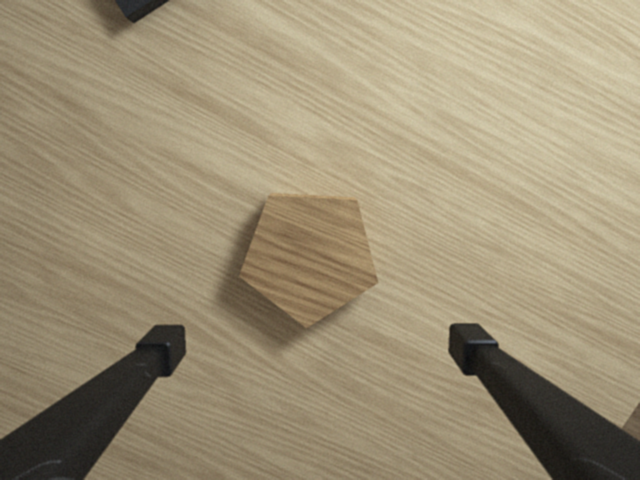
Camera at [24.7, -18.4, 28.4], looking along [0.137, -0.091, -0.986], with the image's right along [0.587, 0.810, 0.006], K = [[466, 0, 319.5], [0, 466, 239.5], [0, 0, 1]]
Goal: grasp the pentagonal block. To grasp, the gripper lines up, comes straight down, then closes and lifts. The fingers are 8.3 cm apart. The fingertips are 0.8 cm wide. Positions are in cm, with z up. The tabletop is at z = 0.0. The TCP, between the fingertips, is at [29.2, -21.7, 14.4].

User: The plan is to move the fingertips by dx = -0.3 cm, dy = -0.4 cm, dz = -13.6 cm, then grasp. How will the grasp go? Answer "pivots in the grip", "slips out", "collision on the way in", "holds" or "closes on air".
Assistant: holds
